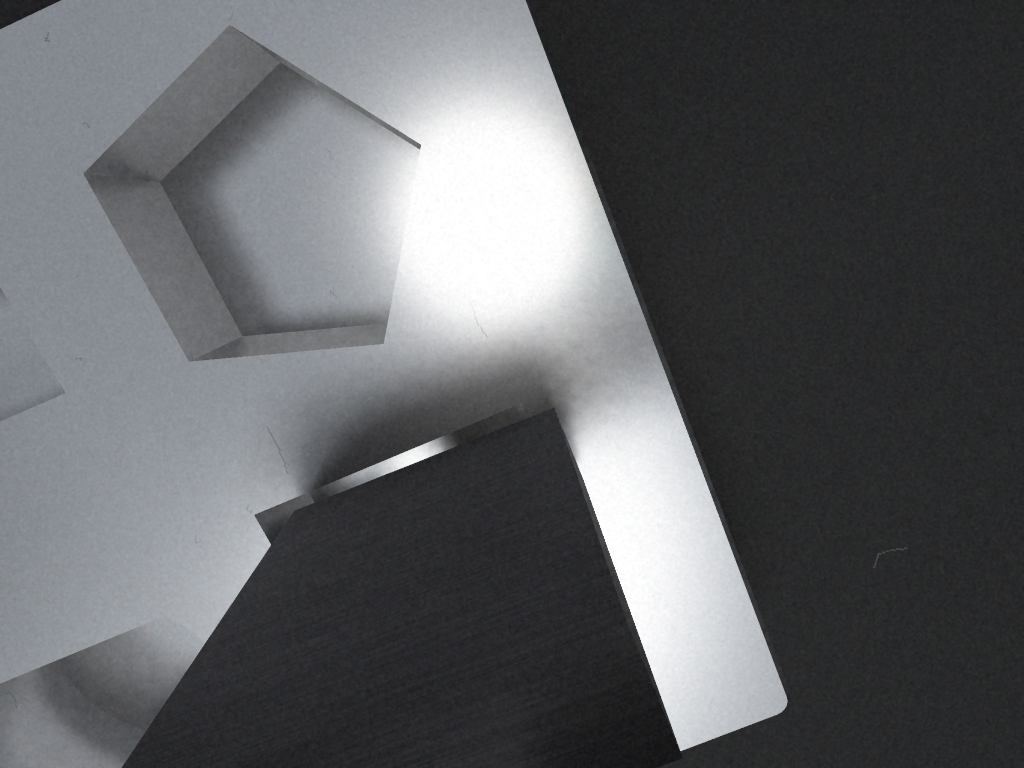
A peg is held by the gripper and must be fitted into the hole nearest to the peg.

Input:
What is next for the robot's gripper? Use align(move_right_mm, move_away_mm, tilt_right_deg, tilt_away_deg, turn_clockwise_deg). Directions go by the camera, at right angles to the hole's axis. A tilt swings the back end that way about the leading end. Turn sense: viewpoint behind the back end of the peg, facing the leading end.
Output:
align(-4.4, 2.4, 0, 0, -1)
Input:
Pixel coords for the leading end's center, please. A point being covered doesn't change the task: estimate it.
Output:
(477, 576)
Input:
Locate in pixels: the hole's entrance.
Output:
(446, 580)
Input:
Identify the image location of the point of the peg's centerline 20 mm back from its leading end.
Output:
(474, 667)
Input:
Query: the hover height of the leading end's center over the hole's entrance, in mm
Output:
2.6
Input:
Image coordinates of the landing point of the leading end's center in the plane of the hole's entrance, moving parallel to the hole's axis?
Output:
(477, 567)
